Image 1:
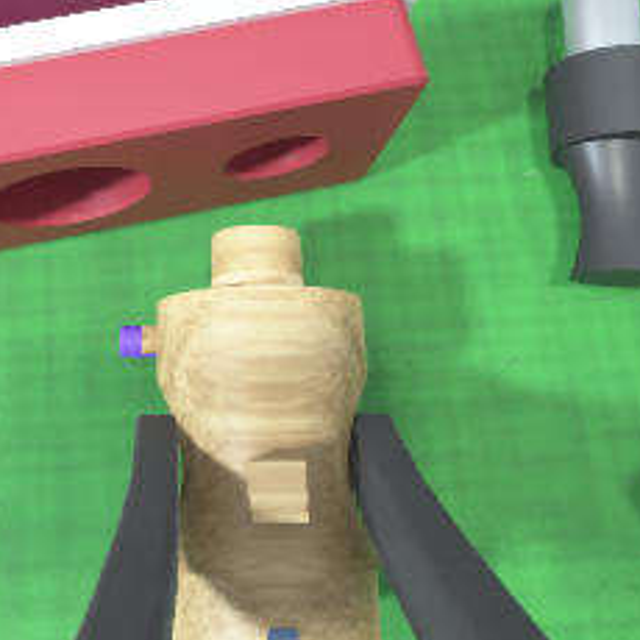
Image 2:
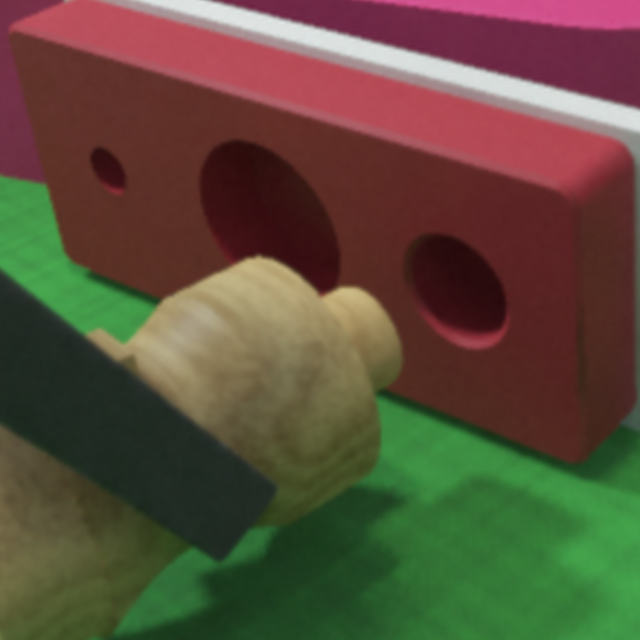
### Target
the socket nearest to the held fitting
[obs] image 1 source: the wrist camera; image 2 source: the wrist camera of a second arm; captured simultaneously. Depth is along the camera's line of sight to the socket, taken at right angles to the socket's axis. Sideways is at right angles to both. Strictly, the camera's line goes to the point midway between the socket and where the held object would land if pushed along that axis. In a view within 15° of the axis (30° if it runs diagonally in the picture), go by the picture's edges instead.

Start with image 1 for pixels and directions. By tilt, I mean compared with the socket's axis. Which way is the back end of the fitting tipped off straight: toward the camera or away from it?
The back end is tipped toward the camera.
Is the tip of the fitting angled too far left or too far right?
Too far right
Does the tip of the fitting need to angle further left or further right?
Further left
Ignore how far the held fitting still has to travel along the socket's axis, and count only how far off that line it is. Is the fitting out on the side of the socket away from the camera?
Yes
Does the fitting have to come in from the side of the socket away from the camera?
Yes
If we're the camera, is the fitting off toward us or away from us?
away from us
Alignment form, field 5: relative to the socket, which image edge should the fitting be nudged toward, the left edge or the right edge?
Right edge
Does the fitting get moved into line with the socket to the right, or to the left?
right
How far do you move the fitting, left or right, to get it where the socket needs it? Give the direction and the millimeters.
6.5 mm right
